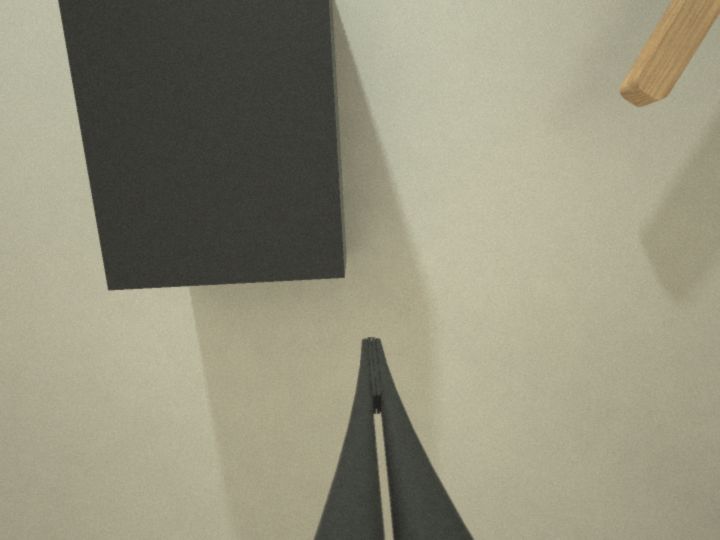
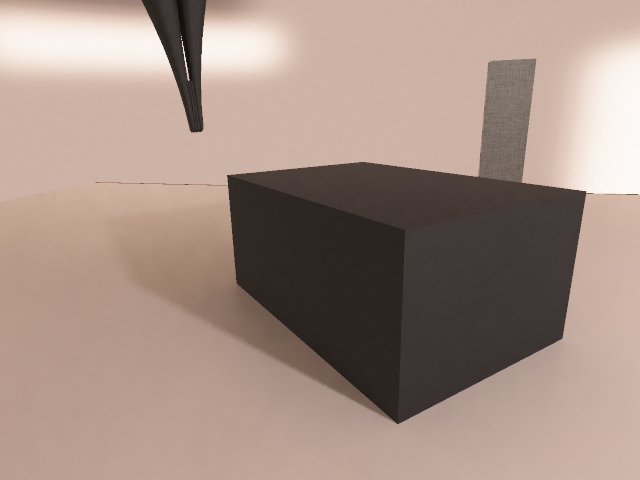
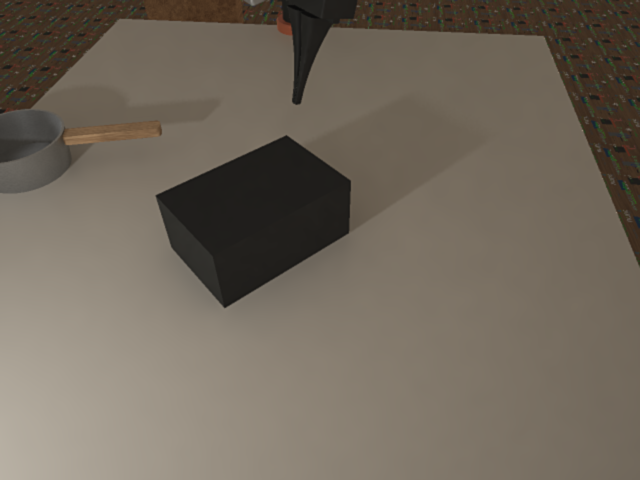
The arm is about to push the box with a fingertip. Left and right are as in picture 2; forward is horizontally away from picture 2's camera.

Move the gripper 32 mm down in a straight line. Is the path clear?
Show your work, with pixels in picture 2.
Path of the gripper's tip: [197, 131] to [201, 173]
Height above the table: 117 mm to 85 mm
Nothing is in the way.
Answer: Yes.
